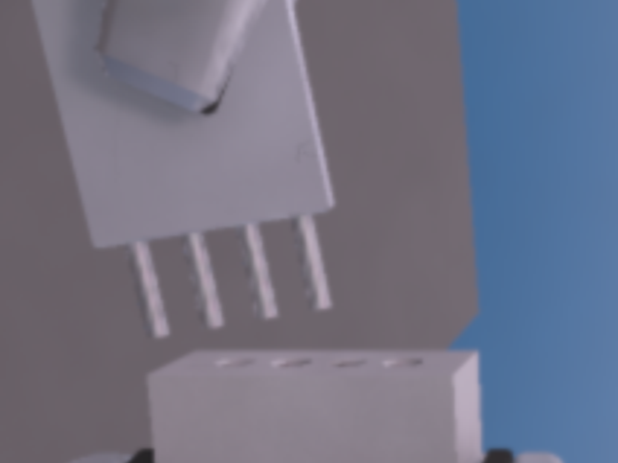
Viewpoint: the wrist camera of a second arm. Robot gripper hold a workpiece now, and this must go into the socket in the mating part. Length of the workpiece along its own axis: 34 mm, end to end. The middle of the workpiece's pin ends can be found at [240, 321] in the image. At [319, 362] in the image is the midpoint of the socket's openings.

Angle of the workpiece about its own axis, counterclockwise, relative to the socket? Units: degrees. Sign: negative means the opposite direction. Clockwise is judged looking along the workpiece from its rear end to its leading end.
12

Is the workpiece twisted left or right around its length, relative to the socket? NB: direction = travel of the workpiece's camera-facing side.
Right

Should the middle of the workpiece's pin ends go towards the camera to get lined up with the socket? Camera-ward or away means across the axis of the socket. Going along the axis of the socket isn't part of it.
Yes

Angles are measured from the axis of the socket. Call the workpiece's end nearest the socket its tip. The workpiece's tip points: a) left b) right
b

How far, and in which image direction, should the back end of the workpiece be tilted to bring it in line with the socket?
8° to the right

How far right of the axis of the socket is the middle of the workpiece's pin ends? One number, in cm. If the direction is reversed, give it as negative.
-0.68

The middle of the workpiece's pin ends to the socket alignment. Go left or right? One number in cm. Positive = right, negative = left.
0.68
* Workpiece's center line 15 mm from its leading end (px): [204, 166]
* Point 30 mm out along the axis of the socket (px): [297, 21]
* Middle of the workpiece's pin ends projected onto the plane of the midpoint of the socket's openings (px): [241, 343]
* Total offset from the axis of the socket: 1.36 cm
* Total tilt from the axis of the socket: 8°
